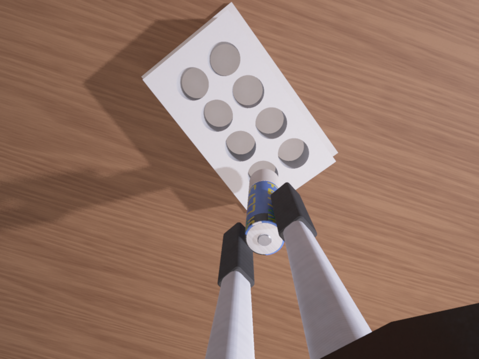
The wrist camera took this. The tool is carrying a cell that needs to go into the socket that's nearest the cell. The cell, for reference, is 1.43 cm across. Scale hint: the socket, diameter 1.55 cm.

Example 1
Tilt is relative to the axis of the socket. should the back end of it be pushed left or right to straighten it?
right

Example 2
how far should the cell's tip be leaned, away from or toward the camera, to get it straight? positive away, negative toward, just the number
+7.0°

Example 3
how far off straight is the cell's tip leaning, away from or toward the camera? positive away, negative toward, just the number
-7.0°
